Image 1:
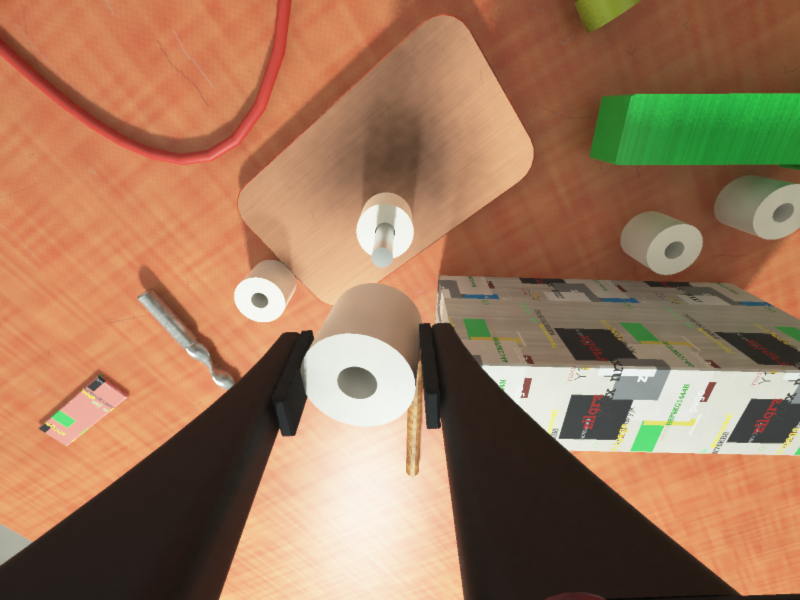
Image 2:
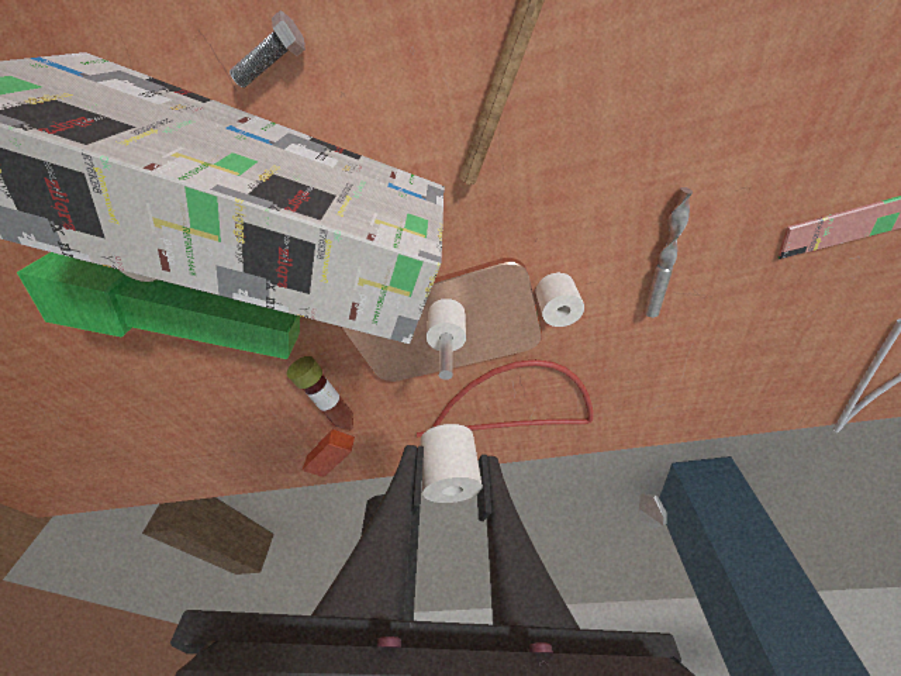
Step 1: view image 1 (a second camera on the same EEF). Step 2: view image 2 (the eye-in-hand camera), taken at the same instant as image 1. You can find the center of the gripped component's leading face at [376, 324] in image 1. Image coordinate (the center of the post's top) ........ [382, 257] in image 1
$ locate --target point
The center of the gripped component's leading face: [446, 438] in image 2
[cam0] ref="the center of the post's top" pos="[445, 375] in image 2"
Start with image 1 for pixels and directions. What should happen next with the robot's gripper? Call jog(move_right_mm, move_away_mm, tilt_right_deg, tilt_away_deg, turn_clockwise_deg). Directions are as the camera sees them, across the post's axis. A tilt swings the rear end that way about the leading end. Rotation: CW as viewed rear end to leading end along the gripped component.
jog(-0.5, -2.6, 6, -1, 0)
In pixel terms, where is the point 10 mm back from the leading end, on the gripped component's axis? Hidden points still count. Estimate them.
[367, 351]
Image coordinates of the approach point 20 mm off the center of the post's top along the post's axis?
[378, 286]
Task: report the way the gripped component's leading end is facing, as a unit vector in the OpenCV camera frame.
[0.11, -0.46, 0.88]
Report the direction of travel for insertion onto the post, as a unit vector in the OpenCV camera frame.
[0.00, -0.45, 0.89]
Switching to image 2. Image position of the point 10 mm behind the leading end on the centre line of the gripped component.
[449, 464]
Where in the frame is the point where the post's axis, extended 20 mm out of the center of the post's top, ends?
[445, 412]
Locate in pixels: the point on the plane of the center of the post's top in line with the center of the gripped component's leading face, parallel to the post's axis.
[447, 371]
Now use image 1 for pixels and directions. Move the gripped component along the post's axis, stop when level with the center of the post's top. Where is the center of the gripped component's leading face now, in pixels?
[382, 266]
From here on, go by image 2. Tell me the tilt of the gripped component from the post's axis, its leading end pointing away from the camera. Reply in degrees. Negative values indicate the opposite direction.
-2
